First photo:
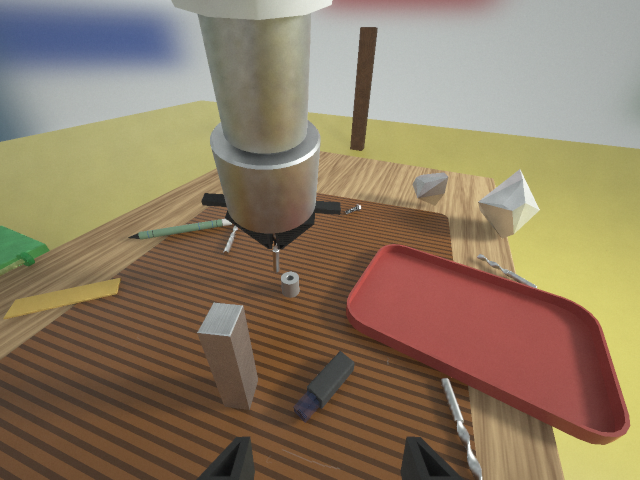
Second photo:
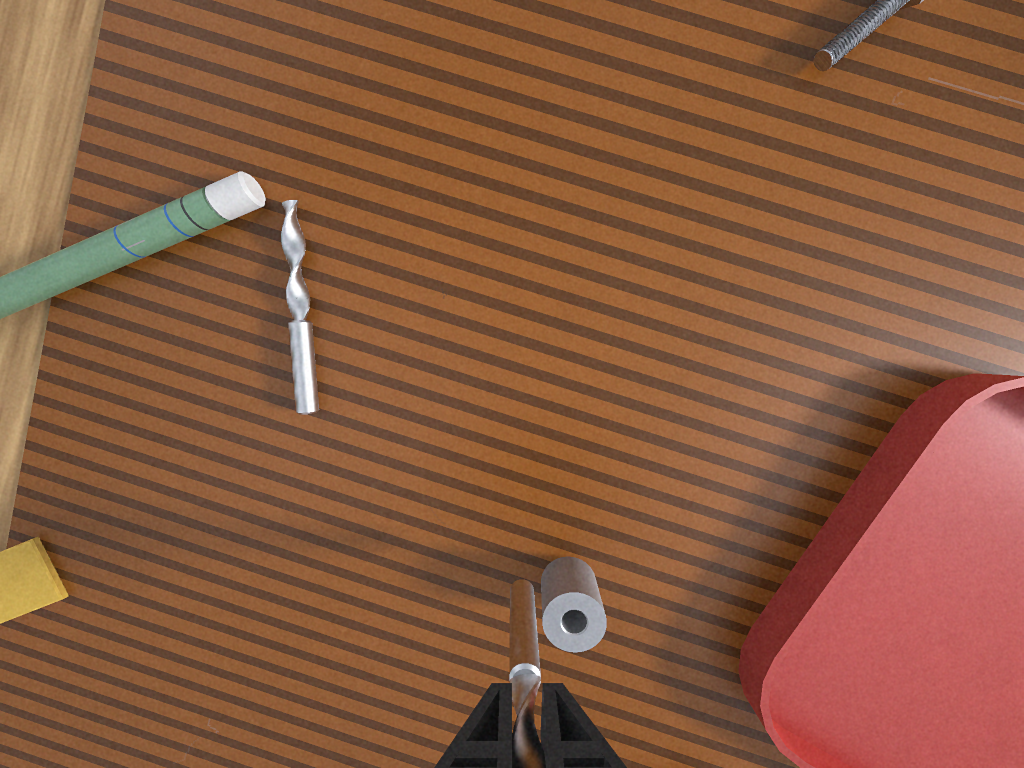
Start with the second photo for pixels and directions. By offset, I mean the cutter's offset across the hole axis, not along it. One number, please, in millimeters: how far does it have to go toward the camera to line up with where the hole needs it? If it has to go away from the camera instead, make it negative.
-11.1 mm
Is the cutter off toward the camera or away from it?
toward
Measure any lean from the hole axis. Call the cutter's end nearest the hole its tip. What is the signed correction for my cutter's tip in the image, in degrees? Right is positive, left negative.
3°
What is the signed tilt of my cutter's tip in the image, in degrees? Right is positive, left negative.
-3°
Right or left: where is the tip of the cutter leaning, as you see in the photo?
left
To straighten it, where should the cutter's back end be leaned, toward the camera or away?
It should be leaned toward the camera.
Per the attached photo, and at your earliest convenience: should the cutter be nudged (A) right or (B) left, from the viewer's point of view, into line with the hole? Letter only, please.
A
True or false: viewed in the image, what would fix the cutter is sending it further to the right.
True
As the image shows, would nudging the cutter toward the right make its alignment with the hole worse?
No
